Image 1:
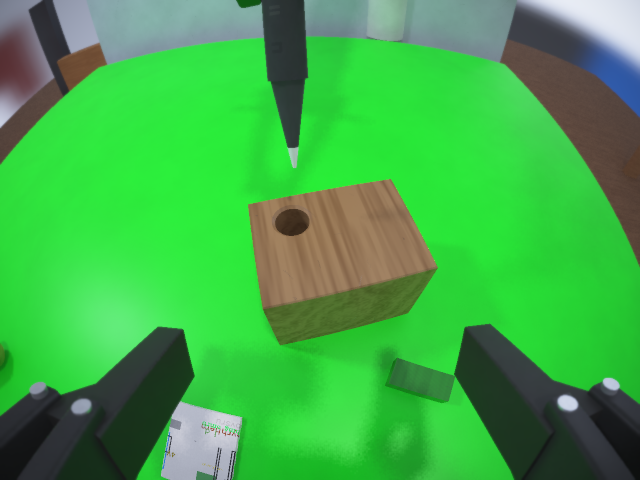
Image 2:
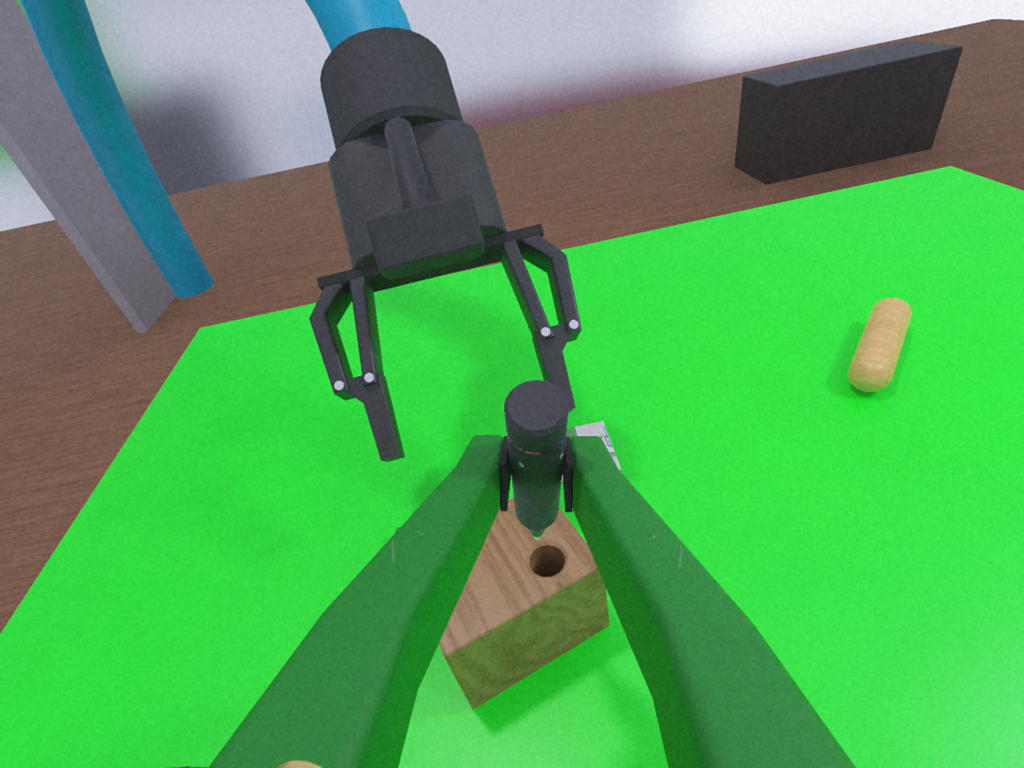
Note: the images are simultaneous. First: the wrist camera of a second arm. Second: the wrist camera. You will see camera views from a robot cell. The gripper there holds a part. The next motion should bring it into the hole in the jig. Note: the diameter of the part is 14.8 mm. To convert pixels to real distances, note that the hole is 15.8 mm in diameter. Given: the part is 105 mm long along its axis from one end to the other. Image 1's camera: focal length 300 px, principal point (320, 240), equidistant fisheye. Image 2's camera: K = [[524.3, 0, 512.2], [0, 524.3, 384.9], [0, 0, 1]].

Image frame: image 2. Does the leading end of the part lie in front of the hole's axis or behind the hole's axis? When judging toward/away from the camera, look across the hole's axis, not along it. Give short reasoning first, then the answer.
Image 2: leading end at (536, 538), hole at (546, 559)
Image 1: leading end at (294, 167), hole at (292, 220)
Let g be the gap along the axis, d the offset away from image 2's camera, and s the offset to the right in image 2
s ≈ -2.0 mm
In image 2 it looks 8.4 mm out along the axis: 0.55 g + 0.83 d + 0.01 s = 8.4
In image 1 it looks 20.8 mm out along the axis: 0.63 g - 0.75 d + 0.18 s = 20.8
Solving: g = 25.5 mm, d = -6.8 mm
=> in front

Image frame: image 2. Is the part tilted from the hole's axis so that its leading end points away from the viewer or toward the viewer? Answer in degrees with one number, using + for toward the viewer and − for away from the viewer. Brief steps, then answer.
If it were straight, the part would be seen about 36° from end-on
It's seen about 16° from end-on
Its upper end leans 36 - 16 = 20° toward the viewer, so its leading end points away from the viewer
=> -20

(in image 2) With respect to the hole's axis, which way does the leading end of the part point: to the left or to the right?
left
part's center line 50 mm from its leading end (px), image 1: (285, 40)
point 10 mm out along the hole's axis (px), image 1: (290, 205)
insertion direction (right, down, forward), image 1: [0.00, 0.58, 0.82]
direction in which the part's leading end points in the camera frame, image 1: [0.04, 0.82, 0.57]
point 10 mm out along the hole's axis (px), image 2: (543, 545)
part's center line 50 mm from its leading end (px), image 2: (536, 492)
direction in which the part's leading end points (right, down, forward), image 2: [0.04, 0.53, 0.84]
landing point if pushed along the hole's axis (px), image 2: (545, 573)
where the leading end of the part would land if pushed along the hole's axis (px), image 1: (298, 209)
